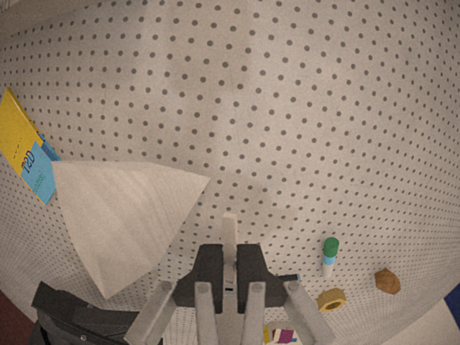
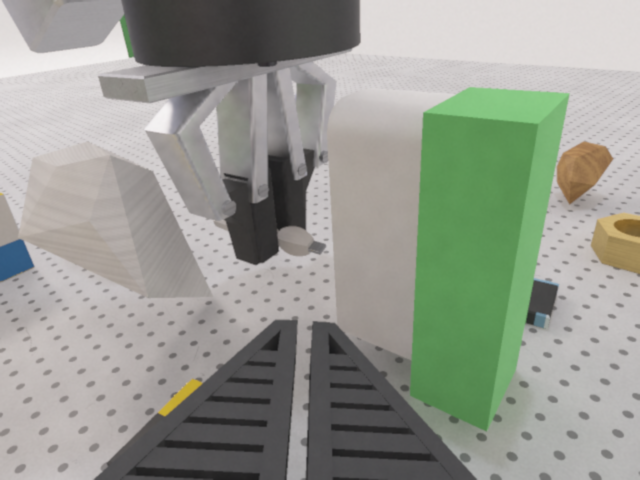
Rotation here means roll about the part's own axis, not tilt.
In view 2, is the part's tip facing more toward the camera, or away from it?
Toward
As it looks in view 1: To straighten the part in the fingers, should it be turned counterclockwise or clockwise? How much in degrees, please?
Counterclockwise, 18 degrees
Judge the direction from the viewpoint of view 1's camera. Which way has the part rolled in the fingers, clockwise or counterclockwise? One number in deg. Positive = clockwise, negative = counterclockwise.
18
